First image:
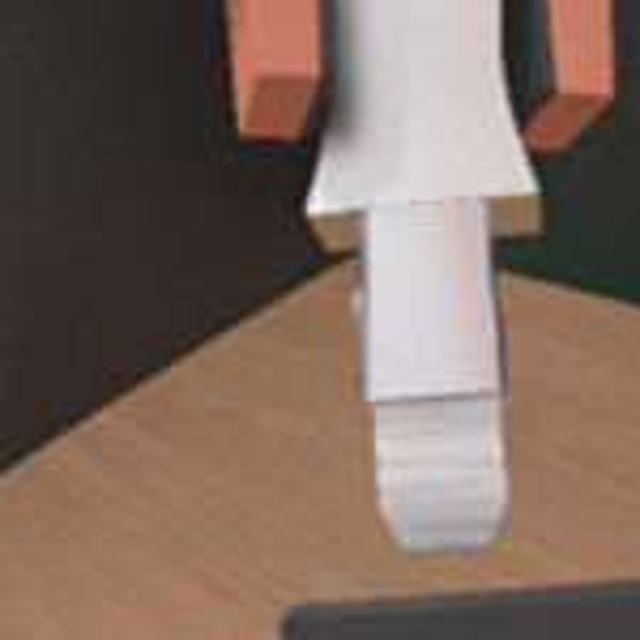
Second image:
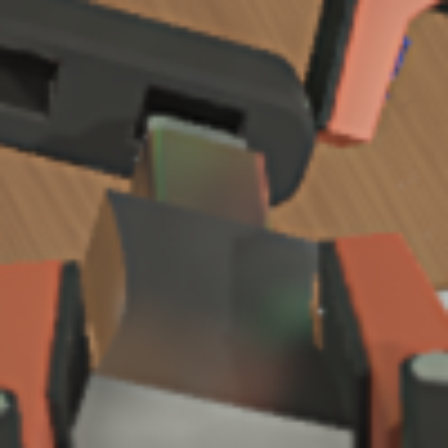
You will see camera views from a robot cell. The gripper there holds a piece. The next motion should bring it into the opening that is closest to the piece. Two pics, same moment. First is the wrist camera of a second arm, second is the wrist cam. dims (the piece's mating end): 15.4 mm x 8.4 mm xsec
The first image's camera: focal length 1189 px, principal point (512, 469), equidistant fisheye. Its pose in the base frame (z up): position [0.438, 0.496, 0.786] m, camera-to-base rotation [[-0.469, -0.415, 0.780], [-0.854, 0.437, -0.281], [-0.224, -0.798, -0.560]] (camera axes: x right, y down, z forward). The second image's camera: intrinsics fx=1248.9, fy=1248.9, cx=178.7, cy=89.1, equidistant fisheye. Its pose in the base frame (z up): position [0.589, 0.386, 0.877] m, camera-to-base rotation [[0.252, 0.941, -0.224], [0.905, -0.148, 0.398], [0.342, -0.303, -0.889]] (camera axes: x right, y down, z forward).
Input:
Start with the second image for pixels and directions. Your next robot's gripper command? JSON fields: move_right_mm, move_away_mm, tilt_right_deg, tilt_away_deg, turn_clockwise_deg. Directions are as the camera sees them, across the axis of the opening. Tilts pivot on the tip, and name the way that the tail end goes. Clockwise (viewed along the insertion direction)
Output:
{"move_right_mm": 0.0, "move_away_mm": 0.0, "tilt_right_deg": 0, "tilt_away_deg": 0, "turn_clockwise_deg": 0}
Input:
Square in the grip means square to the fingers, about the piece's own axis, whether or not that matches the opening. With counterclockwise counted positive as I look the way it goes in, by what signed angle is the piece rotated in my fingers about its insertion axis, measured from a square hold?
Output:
-21°
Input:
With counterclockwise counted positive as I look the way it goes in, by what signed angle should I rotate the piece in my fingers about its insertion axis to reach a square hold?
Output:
21°
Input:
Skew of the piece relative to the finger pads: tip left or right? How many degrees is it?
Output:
0°
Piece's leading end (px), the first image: (449, 549)
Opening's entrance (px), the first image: (452, 594)
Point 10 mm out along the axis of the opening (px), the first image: (446, 513)
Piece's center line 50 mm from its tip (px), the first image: (424, 170)
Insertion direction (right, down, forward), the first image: [0.07, 0.99, -0.12]
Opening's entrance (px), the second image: (188, 127)
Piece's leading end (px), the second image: (189, 140)
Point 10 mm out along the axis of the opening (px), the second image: (190, 151)
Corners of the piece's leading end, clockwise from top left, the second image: (164, 116), (225, 132), (214, 163), (154, 147)
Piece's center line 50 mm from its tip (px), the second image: (201, 296)
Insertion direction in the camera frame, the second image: [-0.02, -0.34, 0.94]
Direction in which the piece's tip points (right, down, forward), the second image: [-0.02, -0.35, 0.94]
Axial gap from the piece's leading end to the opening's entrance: 6 mm
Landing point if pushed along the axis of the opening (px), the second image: (188, 127)
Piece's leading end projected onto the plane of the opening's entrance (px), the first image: (452, 594)
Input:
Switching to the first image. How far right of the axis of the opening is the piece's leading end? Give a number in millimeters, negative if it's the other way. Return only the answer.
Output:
0
